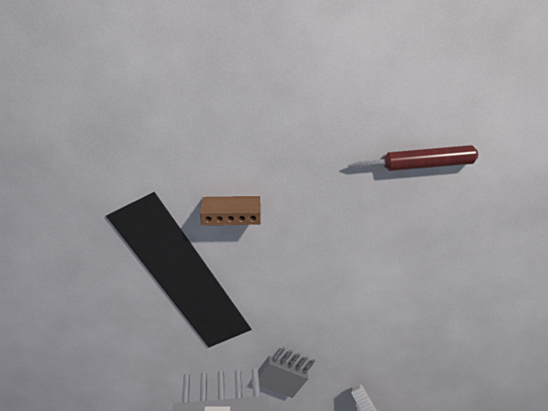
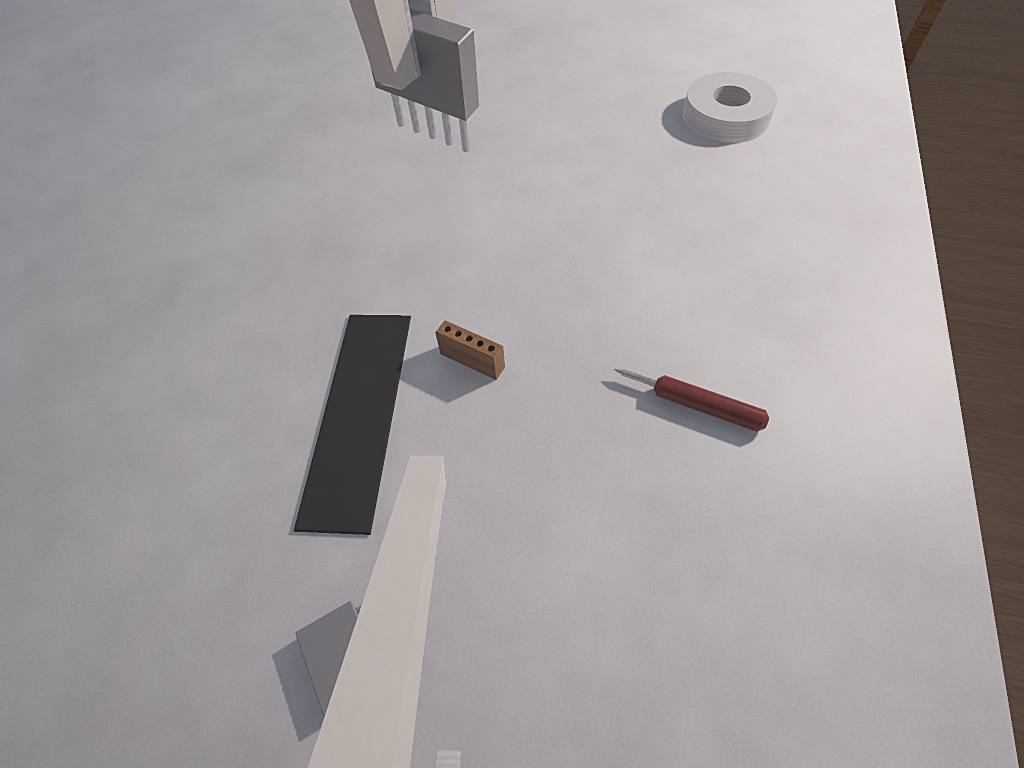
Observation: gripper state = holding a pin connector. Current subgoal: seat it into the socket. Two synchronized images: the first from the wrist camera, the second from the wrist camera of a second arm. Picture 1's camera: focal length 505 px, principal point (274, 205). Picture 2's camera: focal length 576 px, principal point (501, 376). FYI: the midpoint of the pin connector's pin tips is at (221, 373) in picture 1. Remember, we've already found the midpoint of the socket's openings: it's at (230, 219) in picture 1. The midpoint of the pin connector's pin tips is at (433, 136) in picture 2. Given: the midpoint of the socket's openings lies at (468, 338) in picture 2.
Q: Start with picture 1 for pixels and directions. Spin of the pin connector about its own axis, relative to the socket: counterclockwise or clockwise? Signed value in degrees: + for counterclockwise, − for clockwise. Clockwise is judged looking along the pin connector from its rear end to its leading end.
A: 0.0
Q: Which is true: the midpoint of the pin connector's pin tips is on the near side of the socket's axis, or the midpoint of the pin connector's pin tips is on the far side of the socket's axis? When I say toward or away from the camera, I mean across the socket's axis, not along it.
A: Far side
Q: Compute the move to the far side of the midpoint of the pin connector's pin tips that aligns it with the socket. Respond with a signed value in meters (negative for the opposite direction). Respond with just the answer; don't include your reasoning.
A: -0.0013
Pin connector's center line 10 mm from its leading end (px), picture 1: (221, 401)
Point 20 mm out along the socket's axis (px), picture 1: (228, 242)
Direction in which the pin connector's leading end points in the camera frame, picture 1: [-0.10, -0.53, 0.84]
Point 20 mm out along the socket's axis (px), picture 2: (463, 305)
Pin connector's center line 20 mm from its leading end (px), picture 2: (421, 64)
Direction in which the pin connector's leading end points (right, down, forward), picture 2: [0.03, 0.47, 0.88]
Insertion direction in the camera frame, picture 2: [0.05, 0.55, 0.84]
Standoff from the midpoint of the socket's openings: 0.0898 m
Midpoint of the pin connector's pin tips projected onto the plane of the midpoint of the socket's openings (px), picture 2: (468, 341)
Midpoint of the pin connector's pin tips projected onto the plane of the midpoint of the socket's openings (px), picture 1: (232, 221)
